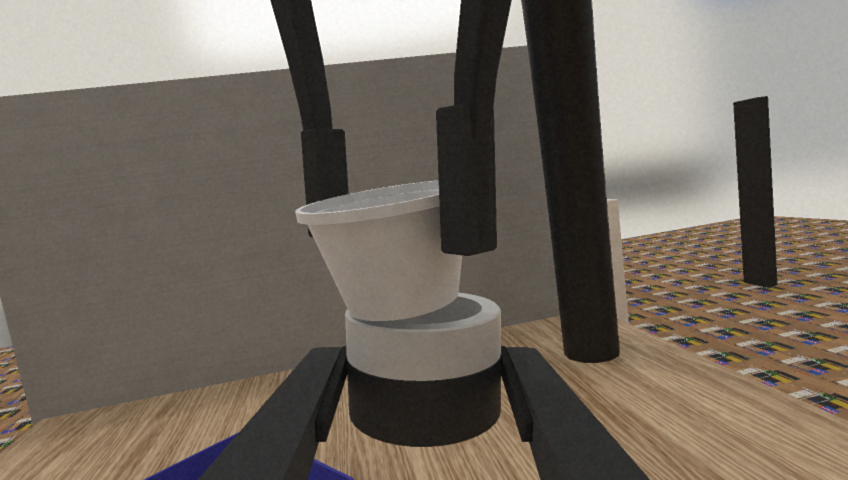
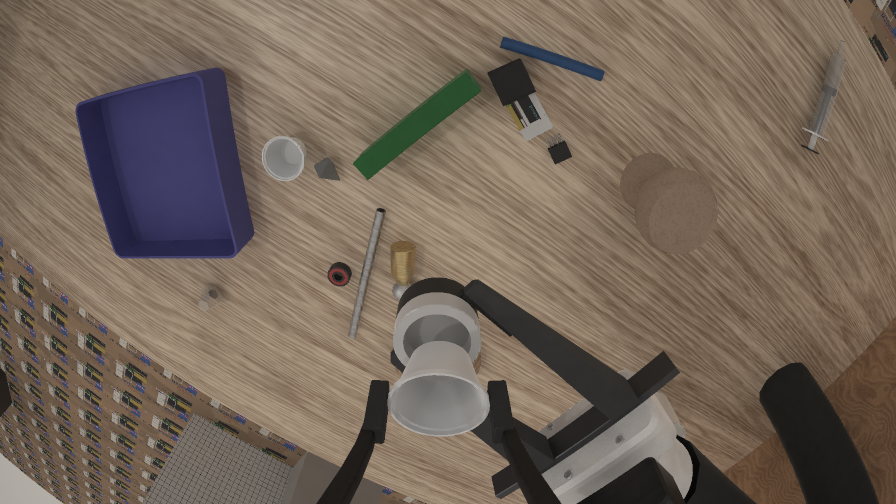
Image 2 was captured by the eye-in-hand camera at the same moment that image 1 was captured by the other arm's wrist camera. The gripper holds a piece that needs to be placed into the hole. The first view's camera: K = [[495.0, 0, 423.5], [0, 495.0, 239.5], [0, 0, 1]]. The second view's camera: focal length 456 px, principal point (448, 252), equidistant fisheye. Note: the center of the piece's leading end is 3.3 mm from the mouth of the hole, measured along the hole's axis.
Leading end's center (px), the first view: (403, 299)
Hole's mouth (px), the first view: (422, 307)
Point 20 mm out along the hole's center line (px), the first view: (421, 219)
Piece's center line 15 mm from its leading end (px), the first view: (391, 231)
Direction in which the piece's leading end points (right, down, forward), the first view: [0.16, 0.97, 0.20]
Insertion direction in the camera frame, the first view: [0.02, 0.99, 0.12]
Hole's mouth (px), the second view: (437, 343)
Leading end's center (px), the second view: (440, 362)
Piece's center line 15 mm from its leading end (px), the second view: (439, 391)
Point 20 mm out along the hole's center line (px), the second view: (437, 374)
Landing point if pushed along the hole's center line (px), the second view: (440, 357)
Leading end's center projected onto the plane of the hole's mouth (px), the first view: (404, 314)
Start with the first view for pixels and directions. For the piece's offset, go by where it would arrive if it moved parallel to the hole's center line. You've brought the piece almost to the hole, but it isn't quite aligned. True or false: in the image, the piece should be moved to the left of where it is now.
False
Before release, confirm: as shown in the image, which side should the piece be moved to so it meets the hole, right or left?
Right
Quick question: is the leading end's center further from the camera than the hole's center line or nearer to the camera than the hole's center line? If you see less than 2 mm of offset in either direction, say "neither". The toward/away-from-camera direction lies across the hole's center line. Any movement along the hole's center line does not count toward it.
Nearer
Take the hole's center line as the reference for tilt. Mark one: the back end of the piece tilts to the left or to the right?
left
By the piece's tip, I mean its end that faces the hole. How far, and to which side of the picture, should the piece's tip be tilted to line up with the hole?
8° to the left
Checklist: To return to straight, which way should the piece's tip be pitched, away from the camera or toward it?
The tip should be pitched 5° toward the camera.
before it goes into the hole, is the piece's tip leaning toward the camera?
no
